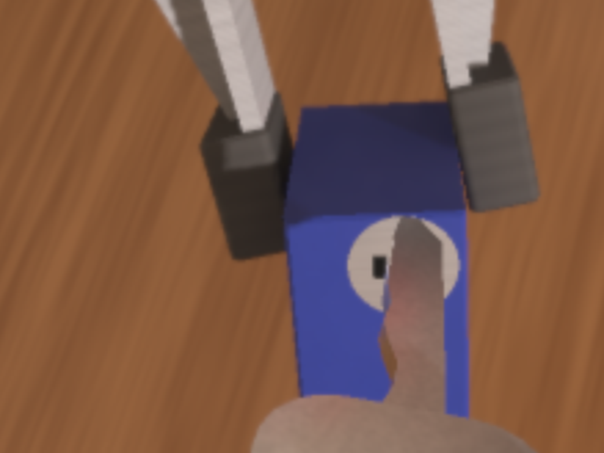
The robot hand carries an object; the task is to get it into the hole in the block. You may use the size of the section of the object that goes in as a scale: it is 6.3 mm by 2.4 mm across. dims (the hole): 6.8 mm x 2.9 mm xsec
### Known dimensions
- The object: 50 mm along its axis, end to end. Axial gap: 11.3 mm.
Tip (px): (407, 226)
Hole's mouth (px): (403, 266)
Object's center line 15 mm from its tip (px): (406, 331)
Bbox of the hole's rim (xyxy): [371, 253, 434, 279]
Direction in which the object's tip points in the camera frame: [0.05, -0.62, 0.79]
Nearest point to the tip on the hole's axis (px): (405, 318)
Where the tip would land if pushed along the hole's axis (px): (405, 179)

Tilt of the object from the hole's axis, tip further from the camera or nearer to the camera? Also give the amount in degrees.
11° nearer

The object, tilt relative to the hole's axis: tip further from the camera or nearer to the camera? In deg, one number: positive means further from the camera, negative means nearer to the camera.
-11

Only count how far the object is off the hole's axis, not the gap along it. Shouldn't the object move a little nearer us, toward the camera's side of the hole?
No

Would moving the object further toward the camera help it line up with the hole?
No

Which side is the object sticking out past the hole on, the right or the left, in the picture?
right

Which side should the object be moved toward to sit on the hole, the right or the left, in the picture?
left

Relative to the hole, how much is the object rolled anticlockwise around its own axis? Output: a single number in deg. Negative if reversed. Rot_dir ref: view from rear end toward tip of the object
-15

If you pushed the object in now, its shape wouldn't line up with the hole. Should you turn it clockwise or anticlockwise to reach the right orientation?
Turn it anticlockwise.

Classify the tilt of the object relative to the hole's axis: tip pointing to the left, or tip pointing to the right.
Right
